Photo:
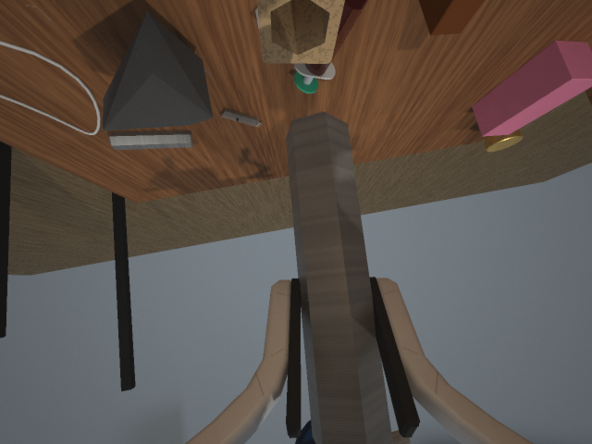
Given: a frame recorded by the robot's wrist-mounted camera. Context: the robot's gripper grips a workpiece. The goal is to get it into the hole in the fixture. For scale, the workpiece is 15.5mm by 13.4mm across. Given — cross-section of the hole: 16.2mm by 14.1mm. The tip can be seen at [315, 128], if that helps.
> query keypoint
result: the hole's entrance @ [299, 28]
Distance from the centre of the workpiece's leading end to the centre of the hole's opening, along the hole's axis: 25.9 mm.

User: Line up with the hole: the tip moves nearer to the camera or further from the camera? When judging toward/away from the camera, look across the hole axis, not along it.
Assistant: Nearer
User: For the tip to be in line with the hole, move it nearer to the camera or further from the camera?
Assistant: Nearer
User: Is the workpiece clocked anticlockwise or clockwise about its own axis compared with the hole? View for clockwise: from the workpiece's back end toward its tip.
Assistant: Clockwise
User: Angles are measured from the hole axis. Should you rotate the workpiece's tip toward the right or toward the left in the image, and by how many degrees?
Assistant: Toward the right, 3°
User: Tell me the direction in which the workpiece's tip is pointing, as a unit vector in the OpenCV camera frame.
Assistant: [-0.09, -0.98, 0.20]
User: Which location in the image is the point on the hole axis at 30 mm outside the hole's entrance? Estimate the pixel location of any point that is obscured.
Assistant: [305, 137]
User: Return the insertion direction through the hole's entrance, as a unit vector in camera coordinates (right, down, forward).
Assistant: [-0.05, -0.98, 0.21]
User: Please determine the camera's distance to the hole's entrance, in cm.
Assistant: 8.3 cm
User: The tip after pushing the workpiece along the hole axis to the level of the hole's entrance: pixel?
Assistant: [309, 38]
